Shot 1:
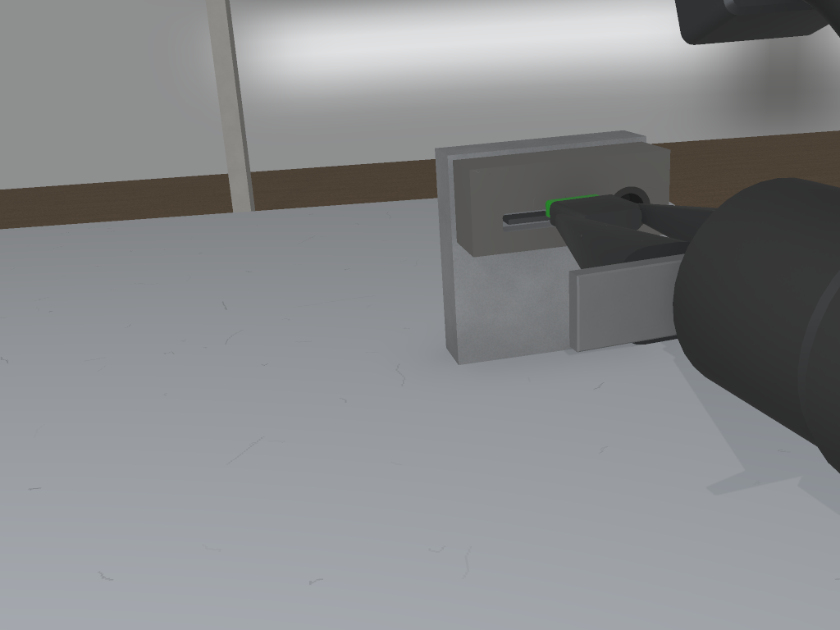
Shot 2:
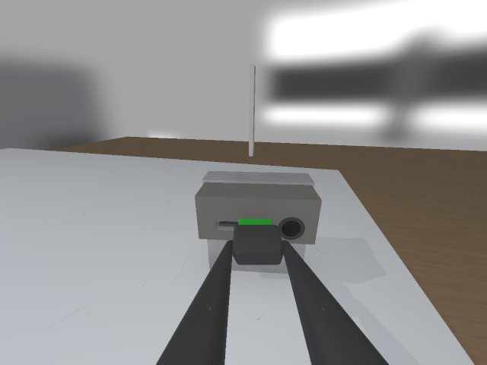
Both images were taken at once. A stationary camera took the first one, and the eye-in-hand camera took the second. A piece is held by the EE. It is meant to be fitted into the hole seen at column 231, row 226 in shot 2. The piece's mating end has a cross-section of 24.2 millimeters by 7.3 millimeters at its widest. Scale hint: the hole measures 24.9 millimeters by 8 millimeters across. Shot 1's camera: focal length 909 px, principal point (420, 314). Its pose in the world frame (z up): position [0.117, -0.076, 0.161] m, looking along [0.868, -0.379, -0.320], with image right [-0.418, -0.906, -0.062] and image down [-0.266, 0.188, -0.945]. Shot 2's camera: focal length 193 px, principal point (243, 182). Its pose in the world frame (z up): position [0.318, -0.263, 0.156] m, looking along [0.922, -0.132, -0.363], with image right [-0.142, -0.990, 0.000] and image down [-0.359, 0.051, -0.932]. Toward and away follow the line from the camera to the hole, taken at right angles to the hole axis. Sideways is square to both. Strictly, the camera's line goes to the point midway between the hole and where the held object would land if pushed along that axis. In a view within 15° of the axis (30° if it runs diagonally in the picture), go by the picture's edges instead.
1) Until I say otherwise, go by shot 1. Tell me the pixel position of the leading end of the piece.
(571, 205)
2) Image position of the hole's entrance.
(531, 220)
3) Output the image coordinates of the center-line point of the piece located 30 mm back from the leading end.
(605, 219)
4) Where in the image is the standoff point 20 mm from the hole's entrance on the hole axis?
(547, 230)
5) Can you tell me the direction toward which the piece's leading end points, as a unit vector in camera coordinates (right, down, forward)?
[-0.29, -0.29, 0.91]
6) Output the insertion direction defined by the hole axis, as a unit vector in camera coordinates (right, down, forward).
[-0.21, -0.30, 0.93]
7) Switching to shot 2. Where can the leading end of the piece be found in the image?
(255, 222)
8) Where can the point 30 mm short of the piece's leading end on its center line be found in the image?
(258, 251)
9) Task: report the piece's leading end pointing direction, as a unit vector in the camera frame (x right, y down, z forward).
[0.00, -0.37, 0.93]
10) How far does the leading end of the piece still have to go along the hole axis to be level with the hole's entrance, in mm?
1.1 mm
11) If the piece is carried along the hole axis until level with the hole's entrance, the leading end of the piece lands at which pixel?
(255, 221)
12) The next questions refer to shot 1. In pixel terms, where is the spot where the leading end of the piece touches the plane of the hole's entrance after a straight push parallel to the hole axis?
(570, 204)
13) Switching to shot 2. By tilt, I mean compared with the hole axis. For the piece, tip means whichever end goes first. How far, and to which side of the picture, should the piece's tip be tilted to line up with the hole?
4° to the right
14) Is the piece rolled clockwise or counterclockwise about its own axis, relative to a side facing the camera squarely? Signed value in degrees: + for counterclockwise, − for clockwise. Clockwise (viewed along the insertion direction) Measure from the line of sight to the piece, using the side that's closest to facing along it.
-6
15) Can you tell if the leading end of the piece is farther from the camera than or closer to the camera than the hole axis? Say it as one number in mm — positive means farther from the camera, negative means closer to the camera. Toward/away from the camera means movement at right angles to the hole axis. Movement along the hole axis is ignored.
-6.8
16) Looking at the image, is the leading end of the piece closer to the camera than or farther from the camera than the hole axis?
Closer
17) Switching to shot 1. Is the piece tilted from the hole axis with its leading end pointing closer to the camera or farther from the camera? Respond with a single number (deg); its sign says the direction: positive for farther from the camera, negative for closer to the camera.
-4
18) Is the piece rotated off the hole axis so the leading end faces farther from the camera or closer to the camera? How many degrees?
Closer, 4°
